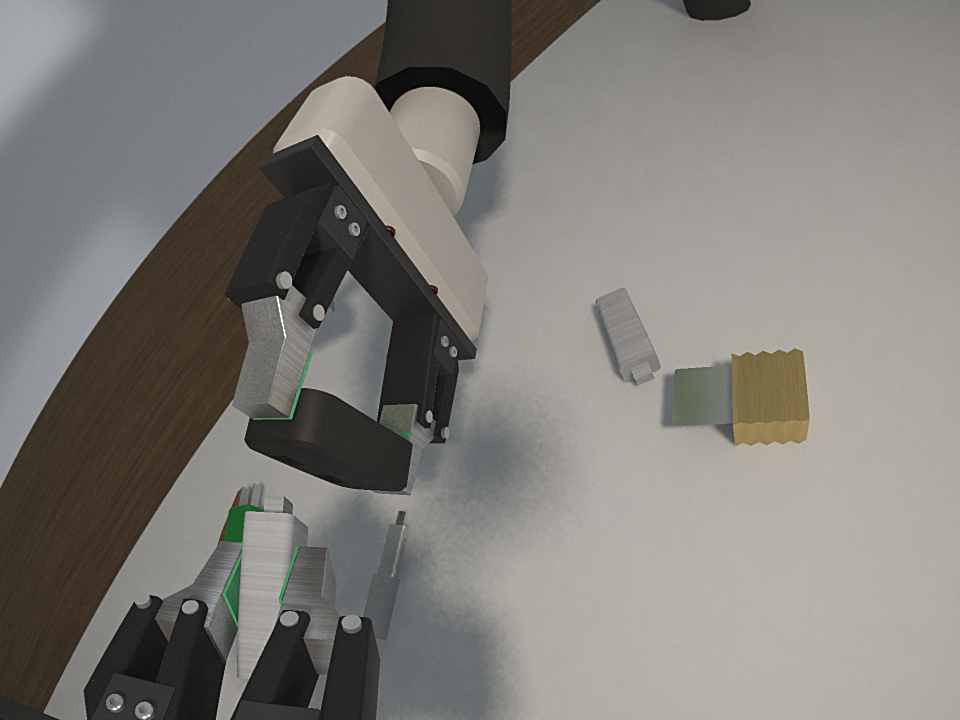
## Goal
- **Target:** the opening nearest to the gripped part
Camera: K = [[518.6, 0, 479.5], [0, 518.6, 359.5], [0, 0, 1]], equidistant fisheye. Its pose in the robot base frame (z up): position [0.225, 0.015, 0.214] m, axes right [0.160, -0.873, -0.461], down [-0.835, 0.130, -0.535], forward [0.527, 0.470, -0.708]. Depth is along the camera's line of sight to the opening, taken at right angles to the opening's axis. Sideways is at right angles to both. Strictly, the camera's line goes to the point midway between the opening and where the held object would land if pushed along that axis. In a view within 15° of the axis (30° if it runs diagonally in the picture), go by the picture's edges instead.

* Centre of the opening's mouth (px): (288, 460)
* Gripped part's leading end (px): (279, 499)
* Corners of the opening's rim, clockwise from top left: (269, 455), (285, 456), (307, 465), (291, 464)
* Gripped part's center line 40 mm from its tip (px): (270, 633)
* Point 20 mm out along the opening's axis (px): (276, 524)
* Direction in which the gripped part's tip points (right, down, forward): [-0.04, -0.86, 0.52]
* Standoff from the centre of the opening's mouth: 12.2 mm
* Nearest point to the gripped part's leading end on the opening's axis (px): (280, 499)
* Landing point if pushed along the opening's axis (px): (287, 460)
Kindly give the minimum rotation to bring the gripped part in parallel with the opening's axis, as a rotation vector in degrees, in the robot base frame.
[1, -1, -10]
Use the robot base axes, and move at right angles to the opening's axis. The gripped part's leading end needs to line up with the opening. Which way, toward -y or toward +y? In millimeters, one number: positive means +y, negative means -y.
-0.6
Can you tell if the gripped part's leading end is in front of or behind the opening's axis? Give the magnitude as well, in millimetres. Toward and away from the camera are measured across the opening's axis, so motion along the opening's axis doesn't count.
Behind, 0.4 mm
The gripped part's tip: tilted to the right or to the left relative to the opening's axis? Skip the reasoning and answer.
Left
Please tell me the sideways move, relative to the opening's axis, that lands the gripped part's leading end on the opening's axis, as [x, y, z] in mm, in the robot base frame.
[0.0, -0.6, 0.0]
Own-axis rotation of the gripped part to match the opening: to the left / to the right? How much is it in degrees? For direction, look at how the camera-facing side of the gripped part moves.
Left, 24°
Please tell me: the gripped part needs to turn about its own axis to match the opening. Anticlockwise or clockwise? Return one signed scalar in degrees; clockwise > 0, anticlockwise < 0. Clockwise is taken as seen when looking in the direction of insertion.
-24
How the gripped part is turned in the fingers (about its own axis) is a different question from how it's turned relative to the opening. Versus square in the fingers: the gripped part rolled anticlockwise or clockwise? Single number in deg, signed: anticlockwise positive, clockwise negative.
0
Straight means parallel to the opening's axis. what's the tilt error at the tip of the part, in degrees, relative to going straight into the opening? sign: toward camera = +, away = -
-9°
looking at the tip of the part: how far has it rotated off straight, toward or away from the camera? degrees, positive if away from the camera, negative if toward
+9°
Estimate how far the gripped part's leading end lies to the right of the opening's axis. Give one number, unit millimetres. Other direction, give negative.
-0.4
